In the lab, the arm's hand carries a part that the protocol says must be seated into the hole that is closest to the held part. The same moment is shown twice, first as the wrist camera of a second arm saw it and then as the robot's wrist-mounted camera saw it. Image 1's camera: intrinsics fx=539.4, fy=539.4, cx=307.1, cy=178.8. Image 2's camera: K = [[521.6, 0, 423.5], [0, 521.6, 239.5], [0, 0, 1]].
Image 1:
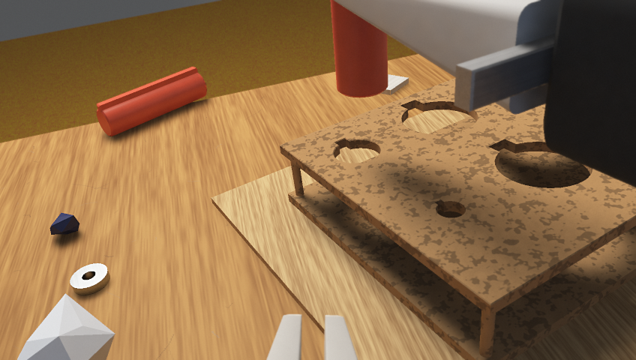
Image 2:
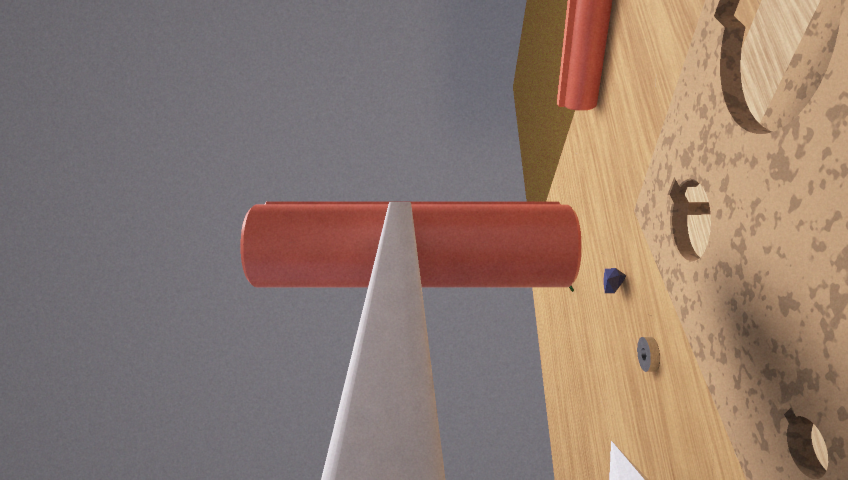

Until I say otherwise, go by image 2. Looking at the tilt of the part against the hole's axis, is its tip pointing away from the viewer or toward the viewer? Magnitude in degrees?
Away, 1°
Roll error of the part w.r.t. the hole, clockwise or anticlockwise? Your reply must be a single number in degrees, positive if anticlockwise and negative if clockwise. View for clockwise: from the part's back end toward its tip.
-1
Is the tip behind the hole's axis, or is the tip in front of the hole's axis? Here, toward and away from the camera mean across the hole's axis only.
In front
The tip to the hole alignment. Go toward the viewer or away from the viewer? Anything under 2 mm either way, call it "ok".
Away
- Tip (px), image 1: (362, 88)
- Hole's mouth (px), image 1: (356, 150)
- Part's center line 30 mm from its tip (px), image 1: (359, 28)
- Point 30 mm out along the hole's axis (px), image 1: (352, 100)
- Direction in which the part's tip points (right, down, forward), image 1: [0.10, 0.85, 0.51]
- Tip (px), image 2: (570, 245)
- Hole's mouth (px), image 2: (688, 220)
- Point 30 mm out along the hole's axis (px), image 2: (593, 223)
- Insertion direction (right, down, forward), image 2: [1.00, -0.02, -0.02]
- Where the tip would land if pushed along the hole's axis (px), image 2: (700, 243)
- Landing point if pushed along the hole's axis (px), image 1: (367, 157)
